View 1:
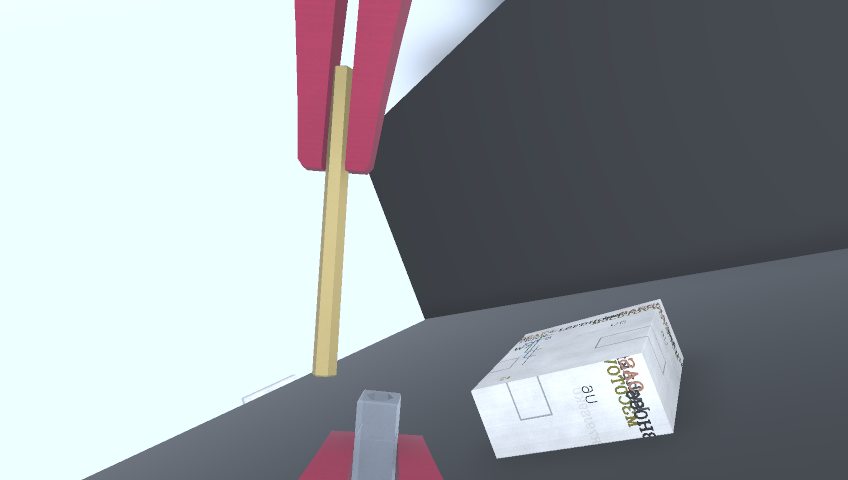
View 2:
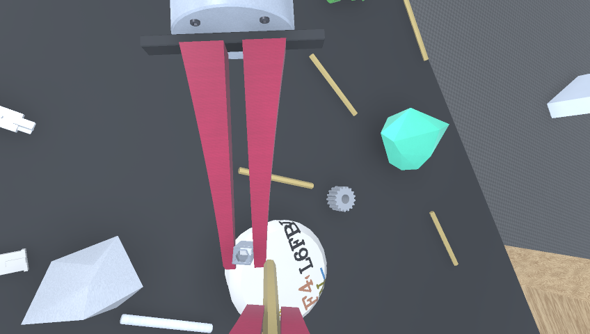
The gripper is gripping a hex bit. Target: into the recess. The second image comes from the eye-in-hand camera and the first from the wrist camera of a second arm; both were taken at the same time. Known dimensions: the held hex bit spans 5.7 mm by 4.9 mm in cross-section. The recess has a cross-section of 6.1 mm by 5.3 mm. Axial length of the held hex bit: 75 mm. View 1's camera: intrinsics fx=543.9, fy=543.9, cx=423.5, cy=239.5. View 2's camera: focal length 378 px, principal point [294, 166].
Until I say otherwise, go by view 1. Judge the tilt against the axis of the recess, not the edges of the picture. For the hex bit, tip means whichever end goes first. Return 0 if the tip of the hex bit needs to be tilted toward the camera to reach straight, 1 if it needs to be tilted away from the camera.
1
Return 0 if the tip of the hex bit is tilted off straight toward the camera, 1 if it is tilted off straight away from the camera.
0
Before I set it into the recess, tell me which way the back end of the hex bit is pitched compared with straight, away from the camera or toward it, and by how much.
Away from the camera by 11°
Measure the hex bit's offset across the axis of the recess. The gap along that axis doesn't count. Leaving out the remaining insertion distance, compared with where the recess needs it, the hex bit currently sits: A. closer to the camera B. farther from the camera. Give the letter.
B
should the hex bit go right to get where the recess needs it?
yes
